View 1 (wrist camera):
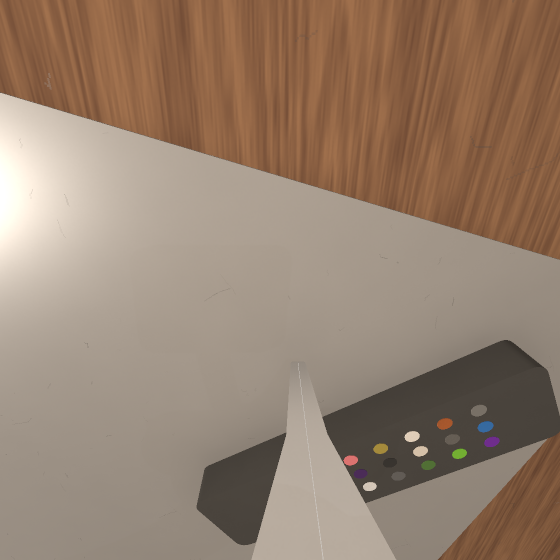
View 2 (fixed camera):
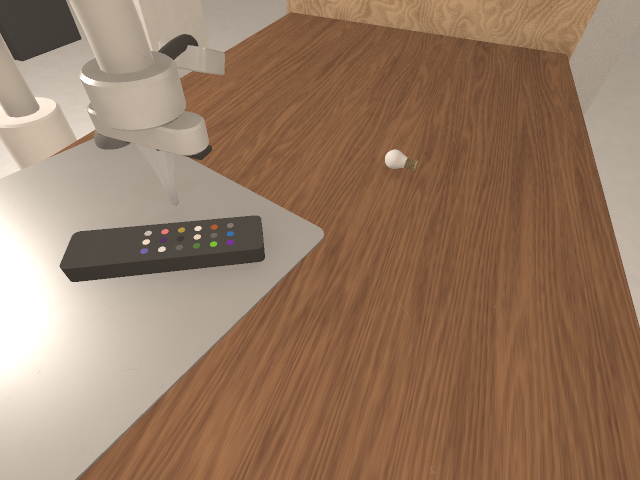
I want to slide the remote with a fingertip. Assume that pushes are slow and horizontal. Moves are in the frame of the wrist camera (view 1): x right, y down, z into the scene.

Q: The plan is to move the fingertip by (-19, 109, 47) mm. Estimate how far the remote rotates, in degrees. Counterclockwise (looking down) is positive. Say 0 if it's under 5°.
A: 24

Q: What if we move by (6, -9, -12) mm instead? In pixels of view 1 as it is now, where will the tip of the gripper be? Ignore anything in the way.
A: (312, 351)

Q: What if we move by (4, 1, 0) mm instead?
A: (307, 365)
